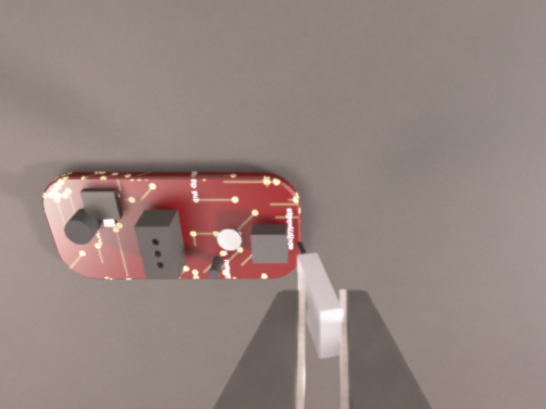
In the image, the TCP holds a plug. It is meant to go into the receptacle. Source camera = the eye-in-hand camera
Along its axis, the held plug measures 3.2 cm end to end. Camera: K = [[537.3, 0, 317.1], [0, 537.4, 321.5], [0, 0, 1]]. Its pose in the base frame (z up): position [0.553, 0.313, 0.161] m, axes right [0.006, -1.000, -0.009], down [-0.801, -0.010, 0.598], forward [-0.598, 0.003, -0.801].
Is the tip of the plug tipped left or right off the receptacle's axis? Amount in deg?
12 deg left
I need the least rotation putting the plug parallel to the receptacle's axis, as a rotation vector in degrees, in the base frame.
[-13, -1, 0]
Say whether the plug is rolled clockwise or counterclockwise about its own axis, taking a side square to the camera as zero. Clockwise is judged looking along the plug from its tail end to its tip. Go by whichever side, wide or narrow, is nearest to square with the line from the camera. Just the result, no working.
clockwise
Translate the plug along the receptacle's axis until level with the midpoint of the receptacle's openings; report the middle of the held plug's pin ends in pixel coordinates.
[301, 234]
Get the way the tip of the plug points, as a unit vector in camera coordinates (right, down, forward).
[-0.21, -0.58, 0.79]
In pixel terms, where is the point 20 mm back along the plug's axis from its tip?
[317, 301]
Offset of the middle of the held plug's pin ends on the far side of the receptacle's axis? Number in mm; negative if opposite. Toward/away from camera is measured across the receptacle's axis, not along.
-18.6
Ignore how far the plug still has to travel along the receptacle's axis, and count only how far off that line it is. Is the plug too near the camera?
Yes
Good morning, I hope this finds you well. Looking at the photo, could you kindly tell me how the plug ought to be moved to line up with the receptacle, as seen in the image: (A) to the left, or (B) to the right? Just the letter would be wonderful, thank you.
A
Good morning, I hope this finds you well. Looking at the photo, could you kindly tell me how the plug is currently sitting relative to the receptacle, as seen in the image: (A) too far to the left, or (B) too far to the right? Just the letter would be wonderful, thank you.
B
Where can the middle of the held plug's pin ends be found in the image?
[300, 256]
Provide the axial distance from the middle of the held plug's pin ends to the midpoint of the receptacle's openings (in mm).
11.5
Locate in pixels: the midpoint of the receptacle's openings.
[157, 253]
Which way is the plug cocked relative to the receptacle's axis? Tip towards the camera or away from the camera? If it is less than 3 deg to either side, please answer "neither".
away
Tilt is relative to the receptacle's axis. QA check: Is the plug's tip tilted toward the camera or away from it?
The tip is tilted 5° away from the camera.
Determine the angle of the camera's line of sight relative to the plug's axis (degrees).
31
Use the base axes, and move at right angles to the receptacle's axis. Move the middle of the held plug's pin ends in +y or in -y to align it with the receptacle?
+y
